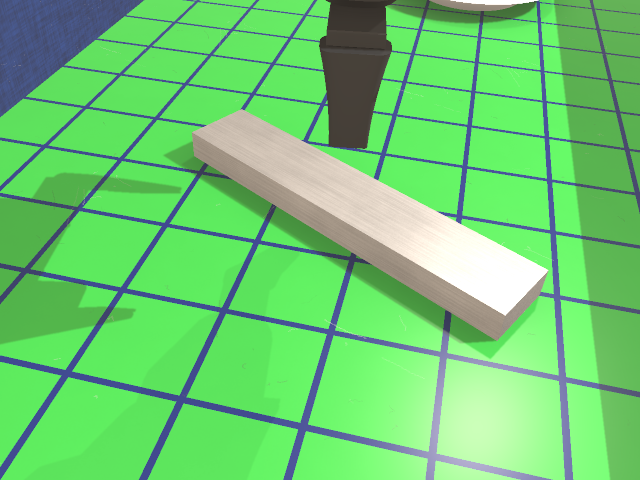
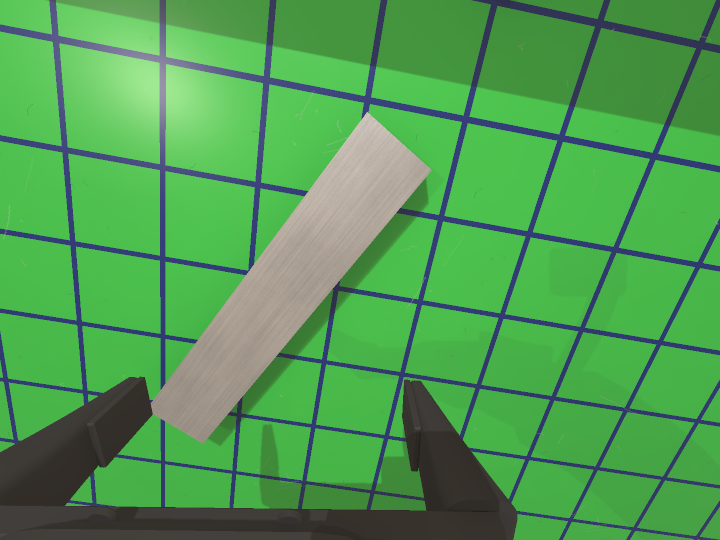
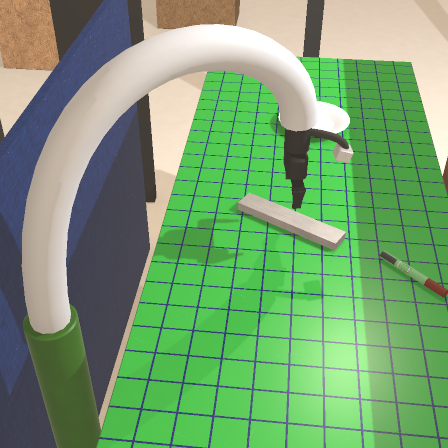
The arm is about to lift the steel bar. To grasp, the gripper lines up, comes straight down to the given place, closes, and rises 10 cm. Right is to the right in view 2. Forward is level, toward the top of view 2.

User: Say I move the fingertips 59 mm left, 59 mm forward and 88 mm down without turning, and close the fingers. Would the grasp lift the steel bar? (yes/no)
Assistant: no

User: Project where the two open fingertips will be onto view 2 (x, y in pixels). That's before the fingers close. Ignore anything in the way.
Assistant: (127, 205) and (283, 206)

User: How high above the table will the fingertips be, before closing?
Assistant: 6 mm

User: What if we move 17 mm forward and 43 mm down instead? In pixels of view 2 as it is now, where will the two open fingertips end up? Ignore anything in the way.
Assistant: (203, 303) and (392, 305)

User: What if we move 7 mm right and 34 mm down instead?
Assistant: (213, 345) and (408, 347)

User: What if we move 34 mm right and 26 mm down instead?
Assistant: (268, 355) and (475, 357)

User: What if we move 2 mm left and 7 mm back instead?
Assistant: (147, 411) and (395, 414)

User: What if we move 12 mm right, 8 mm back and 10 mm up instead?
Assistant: (172, 436) and (443, 440)

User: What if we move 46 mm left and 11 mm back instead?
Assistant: (28, 419) and (273, 422)

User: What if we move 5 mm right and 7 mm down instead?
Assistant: (176, 382) and (414, 385)
